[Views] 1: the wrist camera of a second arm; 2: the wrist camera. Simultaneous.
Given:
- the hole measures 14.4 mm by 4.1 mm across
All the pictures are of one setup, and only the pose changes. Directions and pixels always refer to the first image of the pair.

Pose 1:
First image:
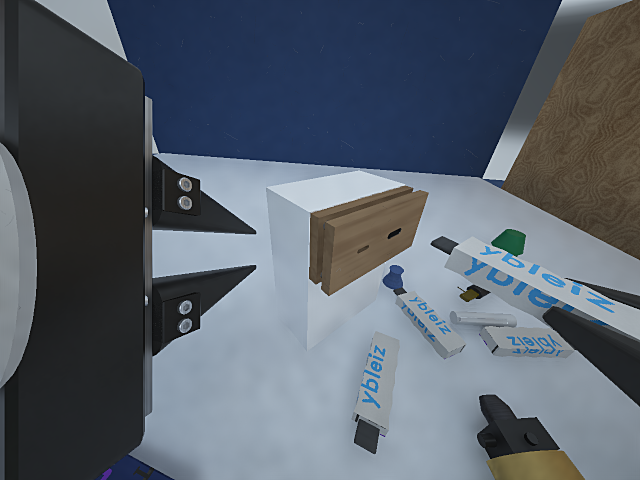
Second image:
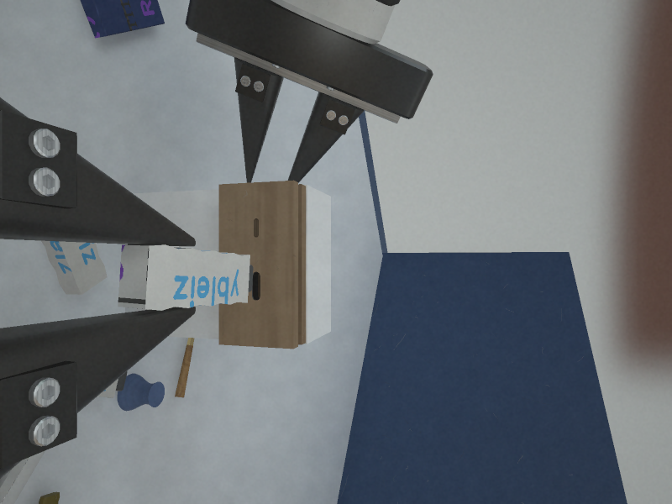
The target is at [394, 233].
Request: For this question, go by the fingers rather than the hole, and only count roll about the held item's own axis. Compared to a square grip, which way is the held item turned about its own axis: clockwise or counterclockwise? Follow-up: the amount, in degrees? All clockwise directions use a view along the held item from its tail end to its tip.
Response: clockwise, 2°
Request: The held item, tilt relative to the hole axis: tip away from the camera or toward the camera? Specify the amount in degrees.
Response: away, 1°
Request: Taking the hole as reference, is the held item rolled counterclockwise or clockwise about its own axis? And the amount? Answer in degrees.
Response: clockwise, 2°
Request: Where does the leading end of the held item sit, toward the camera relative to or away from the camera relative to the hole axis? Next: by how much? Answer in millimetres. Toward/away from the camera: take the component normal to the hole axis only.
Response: toward, 9 mm
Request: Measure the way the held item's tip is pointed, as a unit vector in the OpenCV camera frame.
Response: [-0.61, -0.48, 0.63]

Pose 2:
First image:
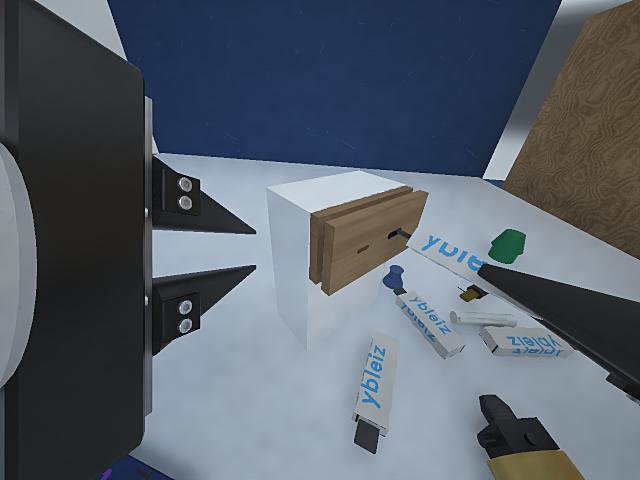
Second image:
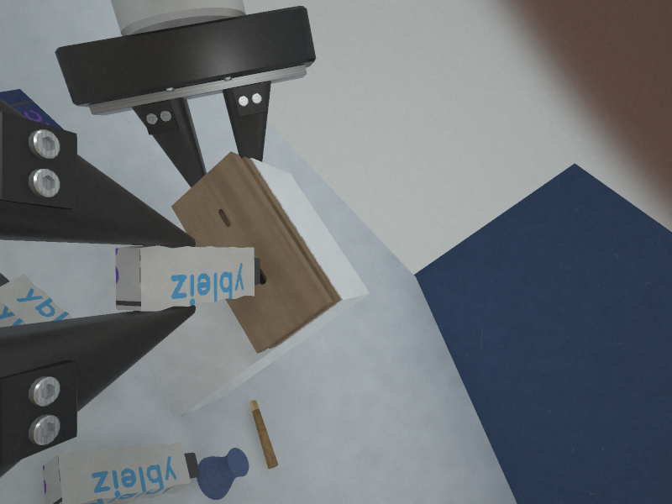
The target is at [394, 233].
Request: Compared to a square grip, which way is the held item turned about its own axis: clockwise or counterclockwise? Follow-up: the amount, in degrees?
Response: 0°
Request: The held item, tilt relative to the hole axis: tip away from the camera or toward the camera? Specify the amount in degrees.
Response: toward, 1°
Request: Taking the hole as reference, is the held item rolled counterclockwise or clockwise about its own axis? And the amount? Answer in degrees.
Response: clockwise, 35°
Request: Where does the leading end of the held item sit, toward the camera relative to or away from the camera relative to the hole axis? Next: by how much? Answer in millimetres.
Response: 0 mm
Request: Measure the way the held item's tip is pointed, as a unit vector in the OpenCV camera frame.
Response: [-0.63, -0.48, 0.61]

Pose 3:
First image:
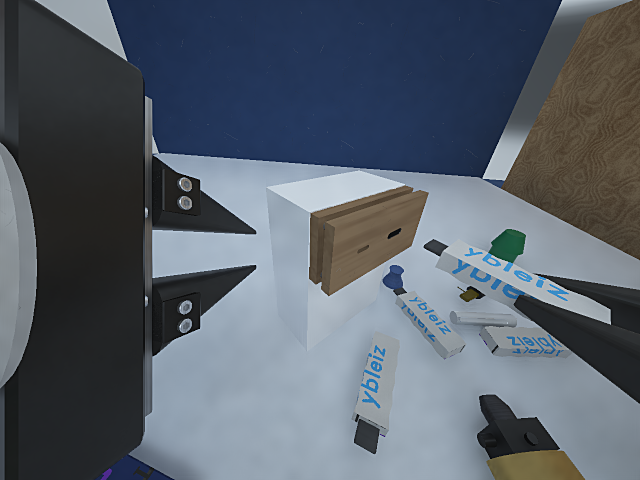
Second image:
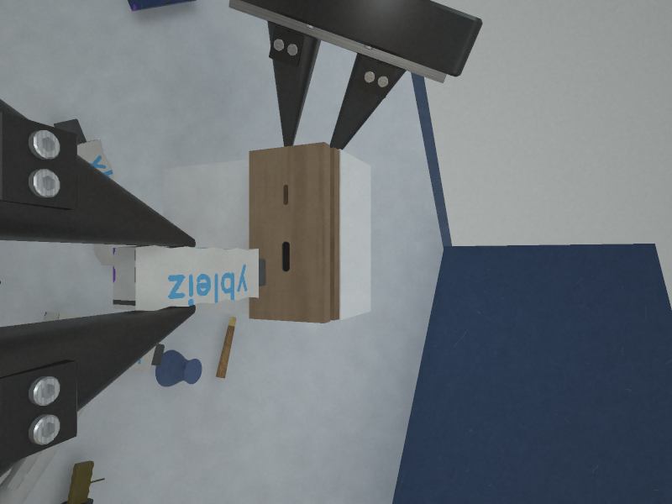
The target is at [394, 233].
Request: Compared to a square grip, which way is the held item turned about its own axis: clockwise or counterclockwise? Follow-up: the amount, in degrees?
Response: 0°
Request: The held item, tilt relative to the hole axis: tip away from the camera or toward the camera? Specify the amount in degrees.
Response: toward, 1°
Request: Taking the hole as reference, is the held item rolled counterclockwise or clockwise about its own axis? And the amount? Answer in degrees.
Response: 0°
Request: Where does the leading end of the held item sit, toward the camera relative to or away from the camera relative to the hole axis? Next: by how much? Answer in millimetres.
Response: away, 7 mm
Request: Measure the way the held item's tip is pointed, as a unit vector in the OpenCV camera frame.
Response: [-0.65, -0.47, 0.60]

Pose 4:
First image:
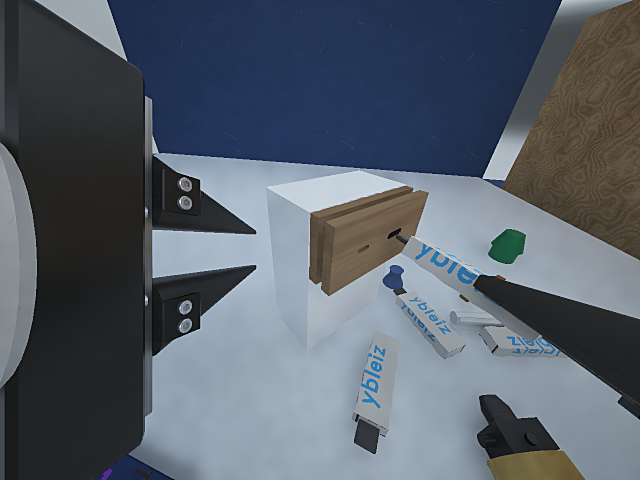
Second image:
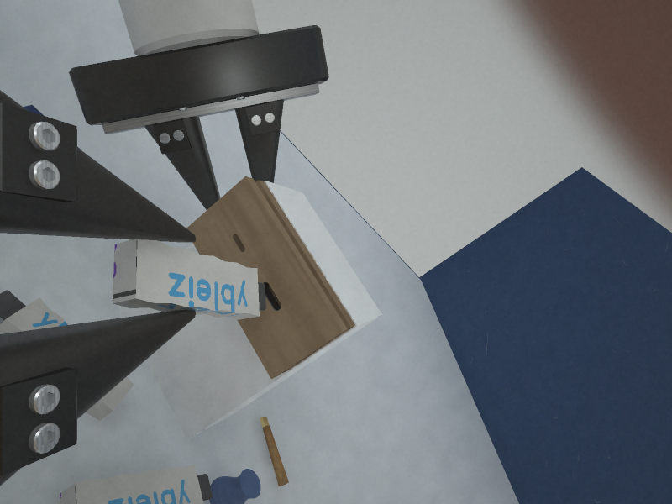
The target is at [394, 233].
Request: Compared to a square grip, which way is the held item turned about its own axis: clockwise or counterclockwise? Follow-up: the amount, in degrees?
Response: counterclockwise, 11°
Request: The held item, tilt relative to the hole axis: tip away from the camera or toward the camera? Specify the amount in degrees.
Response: away, 11°
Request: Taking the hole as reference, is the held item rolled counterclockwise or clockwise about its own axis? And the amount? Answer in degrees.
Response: clockwise, 24°
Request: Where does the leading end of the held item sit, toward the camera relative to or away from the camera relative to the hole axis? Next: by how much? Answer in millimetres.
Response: 0 mm
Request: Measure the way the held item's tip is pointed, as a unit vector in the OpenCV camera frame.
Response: [-0.47, -0.48, 0.74]

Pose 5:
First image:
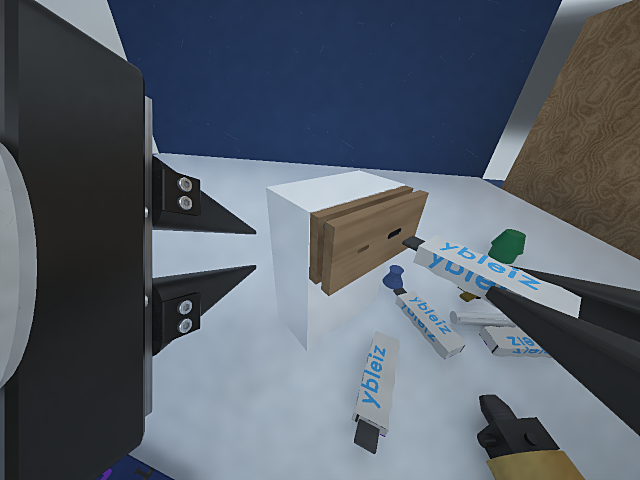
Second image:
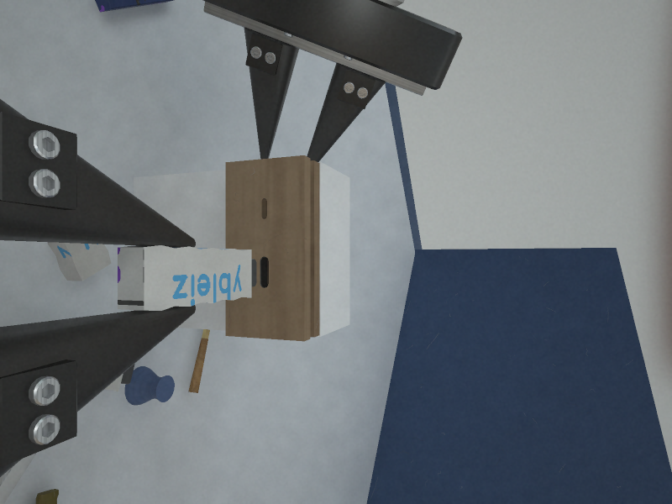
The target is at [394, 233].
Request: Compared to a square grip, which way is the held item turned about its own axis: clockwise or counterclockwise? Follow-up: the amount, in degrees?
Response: 0°
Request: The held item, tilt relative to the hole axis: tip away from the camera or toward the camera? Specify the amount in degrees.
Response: 0°
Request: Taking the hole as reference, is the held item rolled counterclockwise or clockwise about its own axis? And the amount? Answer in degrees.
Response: 0°
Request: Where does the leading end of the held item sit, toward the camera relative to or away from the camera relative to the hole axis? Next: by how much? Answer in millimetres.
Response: 0 mm
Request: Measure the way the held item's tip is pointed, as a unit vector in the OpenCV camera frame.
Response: [-0.65, -0.44, 0.63]

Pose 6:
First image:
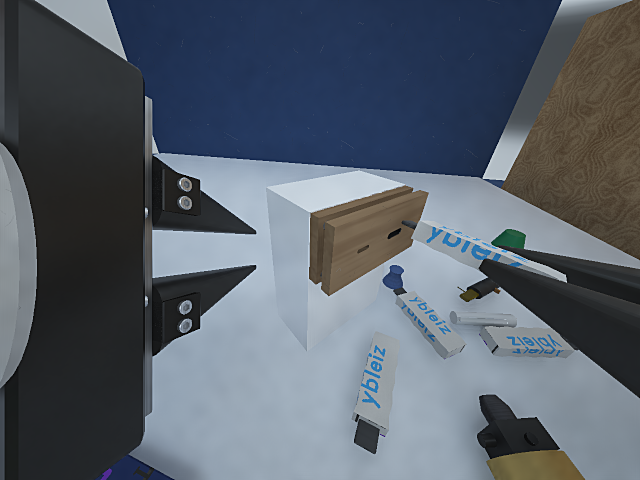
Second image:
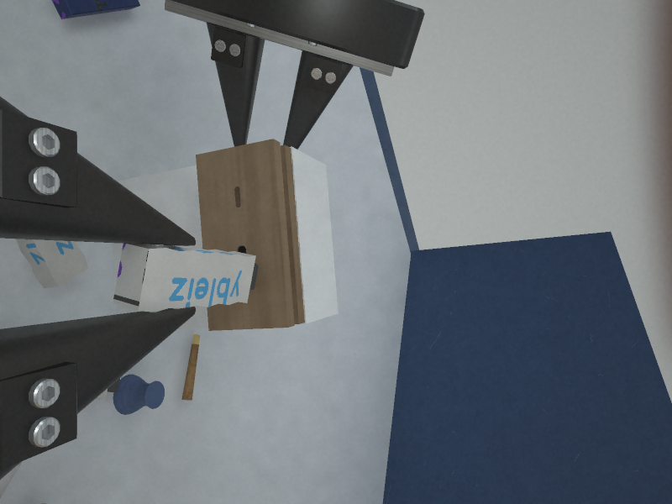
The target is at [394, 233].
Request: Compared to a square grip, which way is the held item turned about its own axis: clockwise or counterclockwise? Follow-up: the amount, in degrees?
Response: clockwise, 11°
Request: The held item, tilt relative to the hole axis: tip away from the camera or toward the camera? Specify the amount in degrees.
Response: away, 2°
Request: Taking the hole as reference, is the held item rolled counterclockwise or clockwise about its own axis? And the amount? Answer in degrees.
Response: clockwise, 16°
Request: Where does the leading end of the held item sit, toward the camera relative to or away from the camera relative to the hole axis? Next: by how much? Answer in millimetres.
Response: away, 4 mm
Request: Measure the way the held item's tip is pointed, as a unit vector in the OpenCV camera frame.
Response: [-0.62, -0.45, 0.65]
